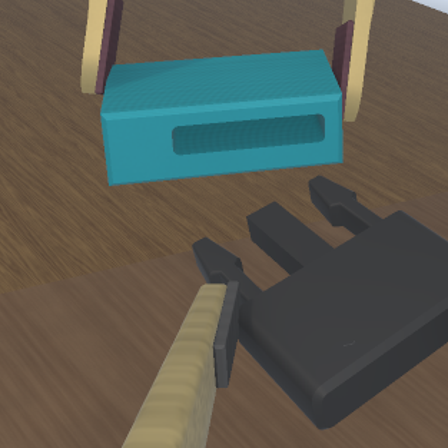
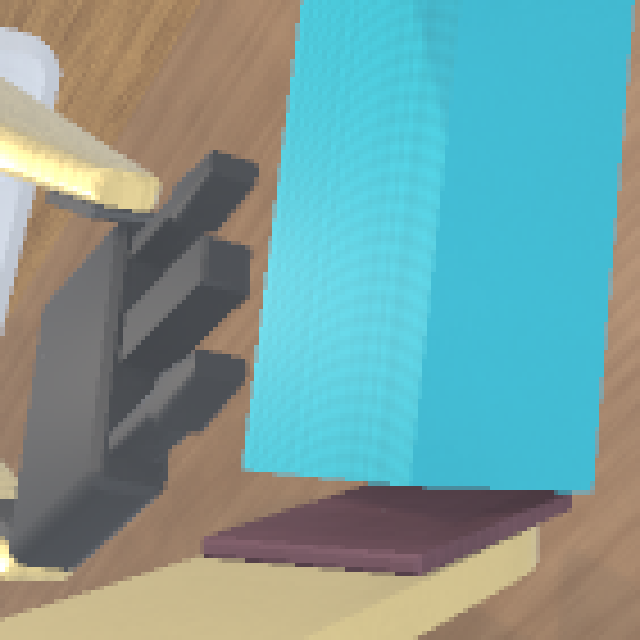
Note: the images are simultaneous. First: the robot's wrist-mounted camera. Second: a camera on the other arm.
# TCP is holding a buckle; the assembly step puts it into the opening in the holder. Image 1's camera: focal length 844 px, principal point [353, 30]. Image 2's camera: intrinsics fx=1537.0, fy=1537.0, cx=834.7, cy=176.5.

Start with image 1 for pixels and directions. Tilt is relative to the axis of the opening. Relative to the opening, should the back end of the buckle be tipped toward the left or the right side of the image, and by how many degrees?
Toward the left side, 26 degrees
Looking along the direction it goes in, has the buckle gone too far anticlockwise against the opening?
Yes
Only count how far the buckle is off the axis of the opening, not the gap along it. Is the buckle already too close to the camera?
No
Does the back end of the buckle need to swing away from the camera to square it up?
No
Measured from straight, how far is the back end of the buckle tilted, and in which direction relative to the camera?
3°, away from the camera
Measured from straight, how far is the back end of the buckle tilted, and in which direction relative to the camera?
3°, away from the camera
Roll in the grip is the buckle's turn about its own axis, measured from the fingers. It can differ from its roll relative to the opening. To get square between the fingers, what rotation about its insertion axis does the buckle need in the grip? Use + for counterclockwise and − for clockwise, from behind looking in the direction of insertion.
-9°
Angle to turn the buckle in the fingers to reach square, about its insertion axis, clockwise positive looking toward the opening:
+9°
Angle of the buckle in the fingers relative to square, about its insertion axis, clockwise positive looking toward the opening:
-9°
